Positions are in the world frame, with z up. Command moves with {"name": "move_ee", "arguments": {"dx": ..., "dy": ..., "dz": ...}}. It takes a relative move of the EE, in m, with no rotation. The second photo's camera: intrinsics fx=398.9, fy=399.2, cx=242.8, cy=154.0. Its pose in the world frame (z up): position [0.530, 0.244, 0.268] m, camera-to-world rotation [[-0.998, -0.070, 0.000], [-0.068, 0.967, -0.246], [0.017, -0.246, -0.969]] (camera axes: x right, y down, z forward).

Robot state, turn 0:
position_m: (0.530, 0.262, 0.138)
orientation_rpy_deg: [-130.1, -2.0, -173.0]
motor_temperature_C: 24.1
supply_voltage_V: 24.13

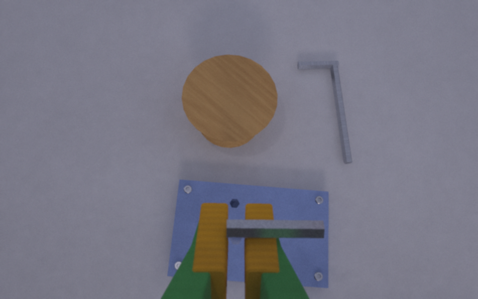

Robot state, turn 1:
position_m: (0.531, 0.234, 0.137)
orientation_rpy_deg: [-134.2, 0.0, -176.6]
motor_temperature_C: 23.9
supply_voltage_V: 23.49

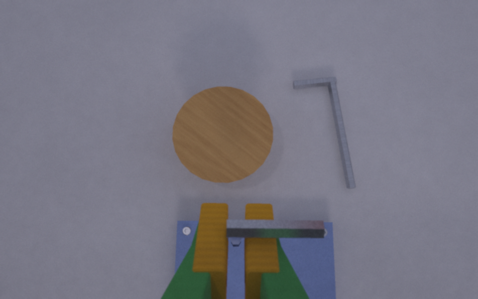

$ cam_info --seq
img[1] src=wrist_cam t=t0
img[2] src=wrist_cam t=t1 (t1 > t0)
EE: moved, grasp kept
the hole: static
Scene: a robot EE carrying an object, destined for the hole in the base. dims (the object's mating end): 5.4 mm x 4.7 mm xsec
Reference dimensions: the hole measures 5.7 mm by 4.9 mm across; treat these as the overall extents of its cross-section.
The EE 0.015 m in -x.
{"name": "move_ee", "arguments": {"dx": -0.015, "dy": 0.000, "dz": 0.000}}
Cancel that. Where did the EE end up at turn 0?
(0.530, 0.262, 0.138)
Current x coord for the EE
0.531 m
